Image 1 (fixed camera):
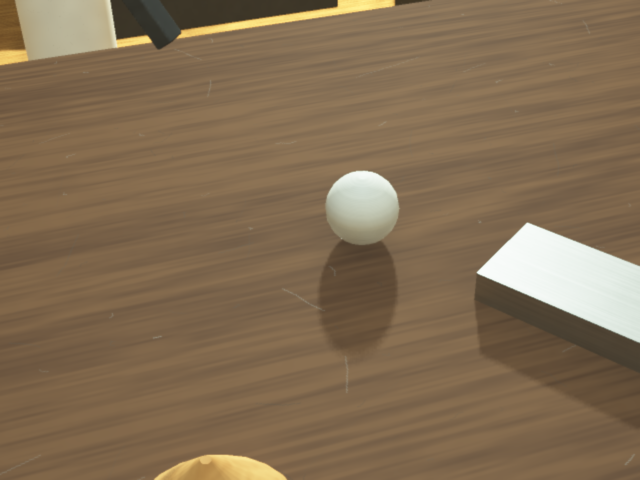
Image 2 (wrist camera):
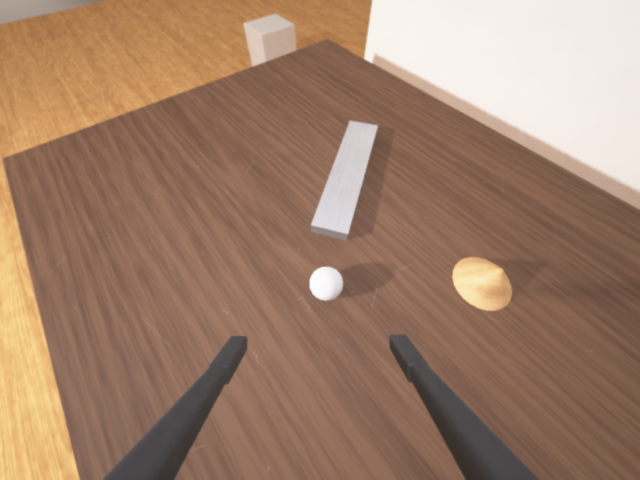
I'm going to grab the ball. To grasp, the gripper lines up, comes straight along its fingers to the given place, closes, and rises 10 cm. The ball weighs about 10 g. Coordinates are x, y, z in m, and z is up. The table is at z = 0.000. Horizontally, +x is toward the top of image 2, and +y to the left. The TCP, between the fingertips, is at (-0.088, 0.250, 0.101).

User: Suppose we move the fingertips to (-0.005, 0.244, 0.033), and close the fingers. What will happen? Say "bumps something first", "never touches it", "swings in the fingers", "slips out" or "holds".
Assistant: never touches it

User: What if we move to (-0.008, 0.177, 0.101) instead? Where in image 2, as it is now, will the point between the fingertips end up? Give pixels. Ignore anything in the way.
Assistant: (422, 221)

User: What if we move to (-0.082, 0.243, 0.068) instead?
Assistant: (329, 339)

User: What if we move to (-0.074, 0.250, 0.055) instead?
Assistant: (318, 331)

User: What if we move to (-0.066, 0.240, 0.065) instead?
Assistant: (332, 316)
